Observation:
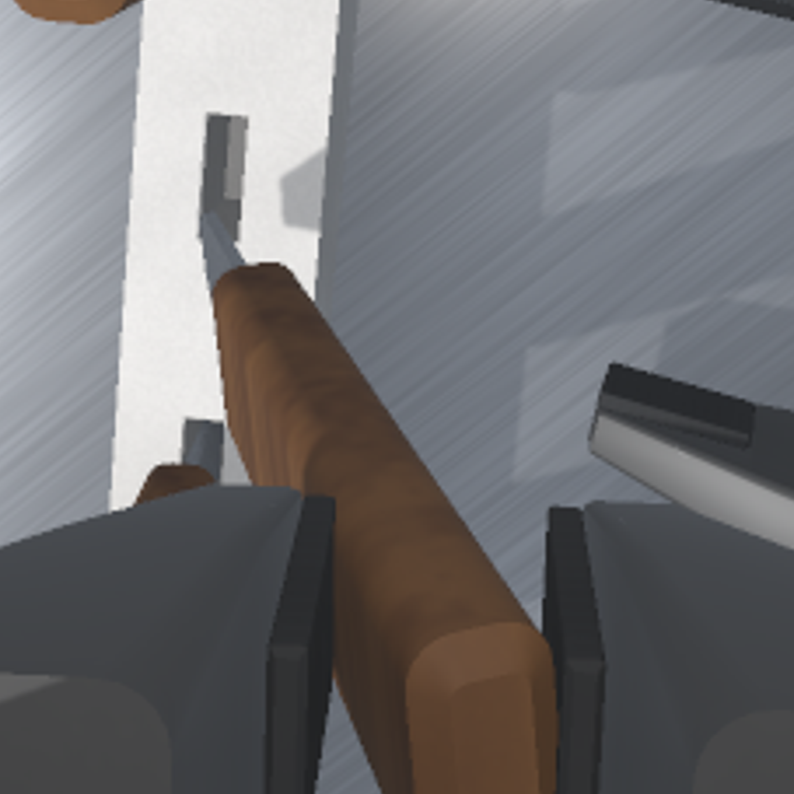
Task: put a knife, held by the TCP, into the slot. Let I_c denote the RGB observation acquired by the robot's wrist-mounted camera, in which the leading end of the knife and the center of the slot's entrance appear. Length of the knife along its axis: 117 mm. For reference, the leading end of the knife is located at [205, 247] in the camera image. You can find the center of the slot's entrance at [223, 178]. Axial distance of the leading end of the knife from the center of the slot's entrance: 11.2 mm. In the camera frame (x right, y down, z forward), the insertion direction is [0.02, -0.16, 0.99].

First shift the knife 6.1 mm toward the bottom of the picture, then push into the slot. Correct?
Not yet. That move goes the wrong way. Swing the knife's back end 16.8° to the left, pivoting on its tip. Roll it 10.6° clockwise, as seen from its back end. Move the knife 6.1 mm toward the top of the picture. Then push it straight in.
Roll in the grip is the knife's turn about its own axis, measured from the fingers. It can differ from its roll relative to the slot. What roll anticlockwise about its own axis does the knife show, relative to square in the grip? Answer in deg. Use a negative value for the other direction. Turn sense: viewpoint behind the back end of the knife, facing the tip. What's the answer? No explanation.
7.3
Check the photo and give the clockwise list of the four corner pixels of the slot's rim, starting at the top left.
[207, 113], [248, 117], [238, 242], [198, 238]
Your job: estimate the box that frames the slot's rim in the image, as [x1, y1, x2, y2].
[198, 113, 248, 242]
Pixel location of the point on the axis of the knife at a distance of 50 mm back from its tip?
[279, 385]
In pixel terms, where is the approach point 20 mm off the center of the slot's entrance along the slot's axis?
[197, 215]
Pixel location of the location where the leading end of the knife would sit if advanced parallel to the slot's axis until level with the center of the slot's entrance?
[219, 224]
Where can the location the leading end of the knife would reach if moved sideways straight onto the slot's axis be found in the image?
[209, 198]
